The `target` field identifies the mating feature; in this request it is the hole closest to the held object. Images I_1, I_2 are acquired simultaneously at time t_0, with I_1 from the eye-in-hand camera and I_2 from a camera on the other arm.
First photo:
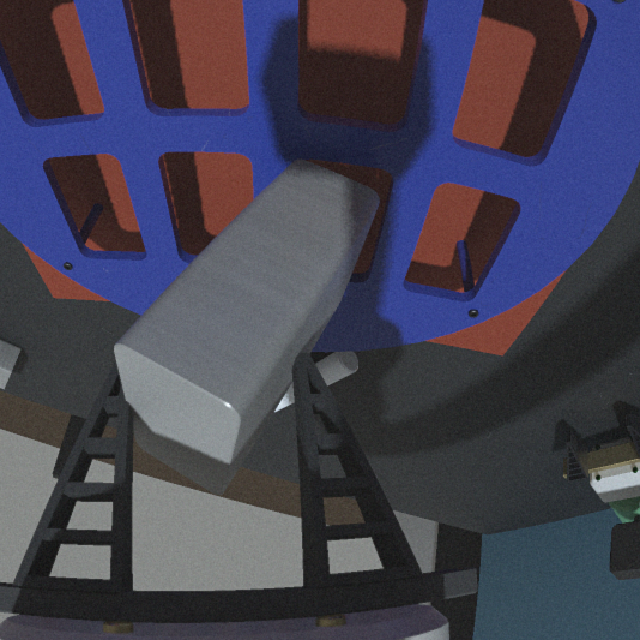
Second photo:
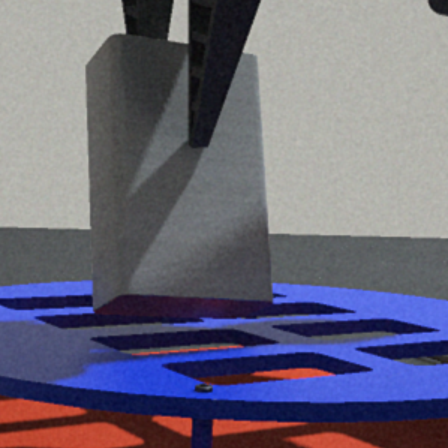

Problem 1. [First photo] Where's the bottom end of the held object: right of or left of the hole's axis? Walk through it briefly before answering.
Tip at [319, 237], hole at [337, 227]
Gap along the axis ≈ 8.6 mm
Pushed straight in, it lands at [320, 220]
Its miss has a component of 17.2 px left
Scale that way ≈ 3.1 px/mm
Offset = 17.2 / 3.1 = 5.5 mm
Answer: Left

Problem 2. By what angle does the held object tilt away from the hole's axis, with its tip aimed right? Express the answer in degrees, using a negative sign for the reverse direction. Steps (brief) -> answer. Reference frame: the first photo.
Tip at [319, 237]
50 mm back along its center line: [239, 346]
If it were straight, that would be at [305, 378]
The difference has a component of 67.0 px left
At about 4.09 px/mm, that's 67.0 / 4.09 = 16.4 mm
Its back end leans asin(16.4 / 50) = 19° that way, so its tip points right
Answer: 19

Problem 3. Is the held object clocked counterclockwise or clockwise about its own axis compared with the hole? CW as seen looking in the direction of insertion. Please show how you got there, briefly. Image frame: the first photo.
Across its tip, its midline runs from [280, 220] to [358, 257]
Matched to the hole, that would run from [279, 224] to [359, 253]
So it's rolled about 7° clockwise
Answer: Clockwise

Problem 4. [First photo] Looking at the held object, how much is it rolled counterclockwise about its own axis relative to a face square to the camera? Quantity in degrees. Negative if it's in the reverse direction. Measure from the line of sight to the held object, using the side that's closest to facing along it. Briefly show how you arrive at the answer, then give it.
Across its tip, its midline runs from [280, 220] to [358, 257]
Square to the camera, that would run from [283, 212] to [354, 264]
So it's rolled about 15° counterclockwise
Answer: 15

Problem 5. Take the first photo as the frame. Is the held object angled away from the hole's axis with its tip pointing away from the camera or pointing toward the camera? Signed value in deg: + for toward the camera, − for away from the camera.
-8

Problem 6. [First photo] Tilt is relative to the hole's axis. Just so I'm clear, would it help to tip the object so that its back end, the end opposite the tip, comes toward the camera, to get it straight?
No

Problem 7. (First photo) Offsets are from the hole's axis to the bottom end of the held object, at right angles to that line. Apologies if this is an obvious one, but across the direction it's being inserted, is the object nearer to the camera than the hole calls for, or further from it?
nearer
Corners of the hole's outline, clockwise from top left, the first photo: [295, 157], [396, 171], [367, 284], [289, 273]
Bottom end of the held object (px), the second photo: [183, 308]
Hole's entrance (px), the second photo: [185, 340]
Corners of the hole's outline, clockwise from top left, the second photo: [84, 337], [231, 327], [286, 343], [131, 355]
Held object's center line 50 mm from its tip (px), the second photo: [175, 146]
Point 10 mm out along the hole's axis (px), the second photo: [186, 306]
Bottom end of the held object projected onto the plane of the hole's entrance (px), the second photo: [182, 336]

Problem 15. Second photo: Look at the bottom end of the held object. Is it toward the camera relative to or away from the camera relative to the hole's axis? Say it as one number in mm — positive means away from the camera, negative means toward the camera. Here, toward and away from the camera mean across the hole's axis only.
6.1
